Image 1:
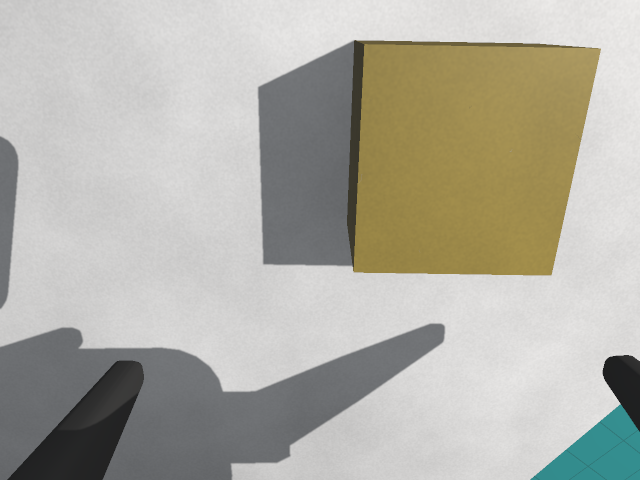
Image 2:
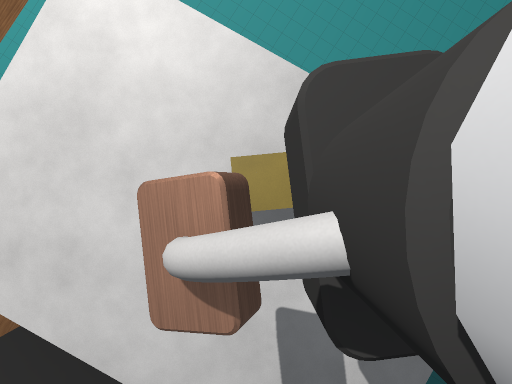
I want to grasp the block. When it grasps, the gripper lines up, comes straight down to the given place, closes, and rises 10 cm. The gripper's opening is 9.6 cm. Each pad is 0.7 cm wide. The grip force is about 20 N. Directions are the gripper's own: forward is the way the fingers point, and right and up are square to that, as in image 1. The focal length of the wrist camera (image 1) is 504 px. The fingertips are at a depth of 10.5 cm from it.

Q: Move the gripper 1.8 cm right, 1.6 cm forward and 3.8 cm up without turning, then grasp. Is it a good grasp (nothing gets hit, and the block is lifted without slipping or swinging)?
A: Yes
